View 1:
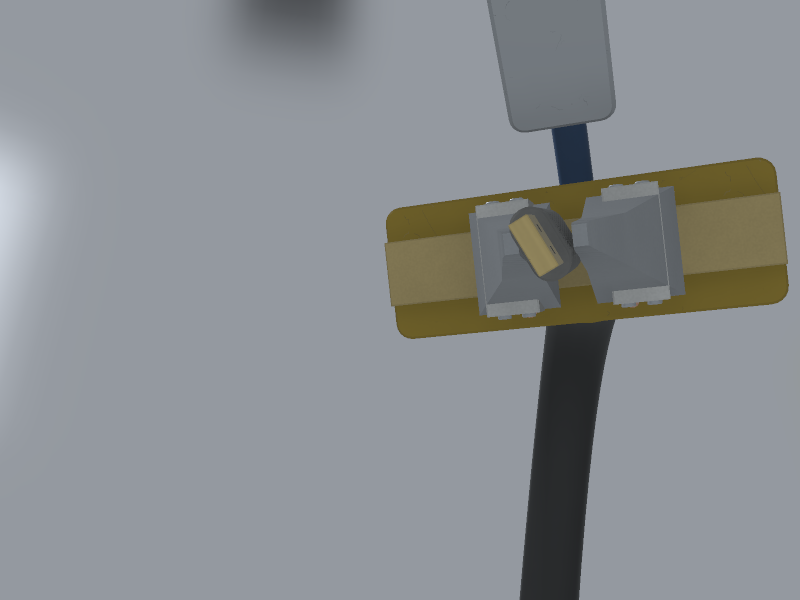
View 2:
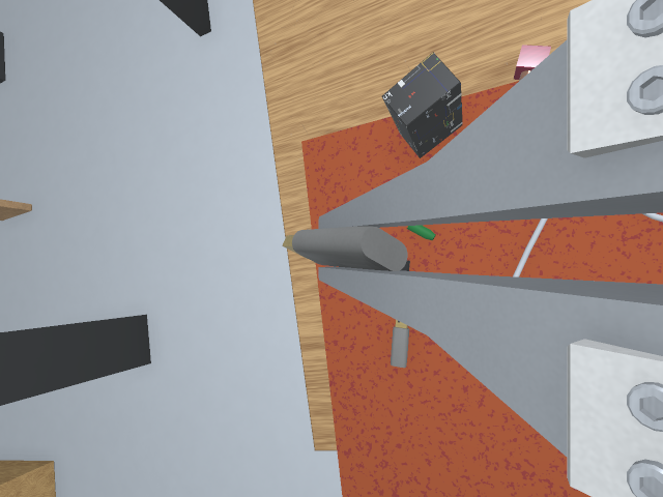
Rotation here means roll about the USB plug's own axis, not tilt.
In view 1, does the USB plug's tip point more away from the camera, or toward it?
toward
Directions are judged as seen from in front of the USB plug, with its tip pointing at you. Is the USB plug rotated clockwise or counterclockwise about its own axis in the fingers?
counterclockwise
